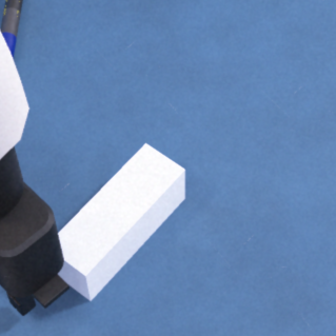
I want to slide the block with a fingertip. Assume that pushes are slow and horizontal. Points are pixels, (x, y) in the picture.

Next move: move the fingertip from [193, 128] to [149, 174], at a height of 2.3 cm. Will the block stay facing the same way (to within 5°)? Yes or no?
Yes
